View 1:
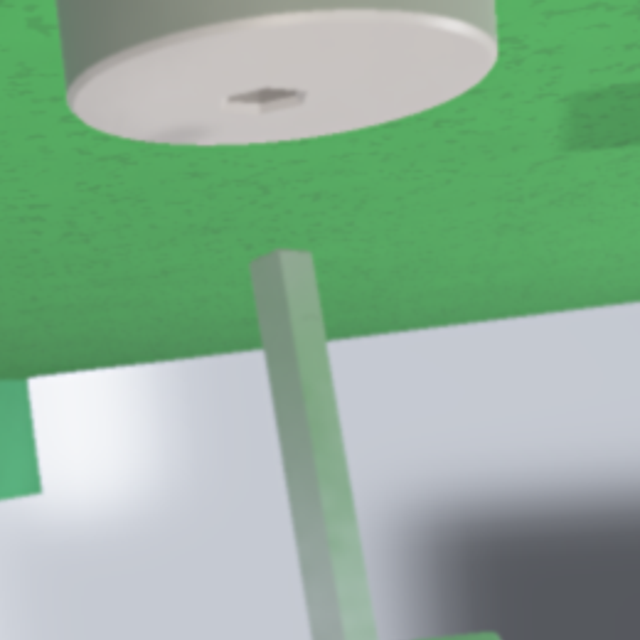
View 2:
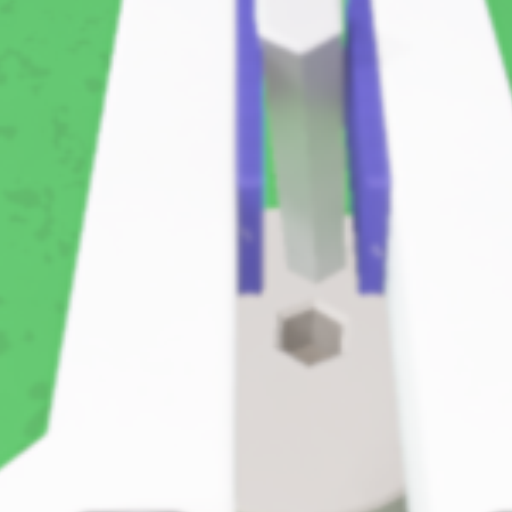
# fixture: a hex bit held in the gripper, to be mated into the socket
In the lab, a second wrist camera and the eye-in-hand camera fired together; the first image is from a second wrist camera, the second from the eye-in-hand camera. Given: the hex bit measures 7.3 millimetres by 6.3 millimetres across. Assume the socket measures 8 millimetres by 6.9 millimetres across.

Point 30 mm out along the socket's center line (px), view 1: (291,404)
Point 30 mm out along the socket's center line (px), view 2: (324,170)

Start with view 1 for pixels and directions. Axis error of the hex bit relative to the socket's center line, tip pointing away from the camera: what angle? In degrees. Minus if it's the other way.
16
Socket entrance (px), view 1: (262,101)
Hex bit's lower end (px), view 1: (280,261)
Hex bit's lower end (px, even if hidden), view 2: (316,253)
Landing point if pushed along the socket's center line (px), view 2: (310,332)
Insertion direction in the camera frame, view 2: [-0.01, 0.65, 0.76]
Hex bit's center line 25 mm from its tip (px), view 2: (310,166)
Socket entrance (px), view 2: (312,332)
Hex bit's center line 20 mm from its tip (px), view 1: (312,449)

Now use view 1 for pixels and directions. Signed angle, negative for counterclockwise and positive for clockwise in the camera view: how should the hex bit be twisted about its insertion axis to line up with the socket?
5°
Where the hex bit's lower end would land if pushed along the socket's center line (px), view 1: (265,101)
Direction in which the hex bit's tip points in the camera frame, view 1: [-0.16, -0.98, 0.12]

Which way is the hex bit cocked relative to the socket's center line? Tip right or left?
Left

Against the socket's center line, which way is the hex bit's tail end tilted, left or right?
Right

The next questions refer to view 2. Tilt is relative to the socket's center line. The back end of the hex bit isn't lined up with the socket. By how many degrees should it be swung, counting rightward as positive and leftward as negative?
+3°

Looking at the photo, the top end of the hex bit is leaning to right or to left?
left
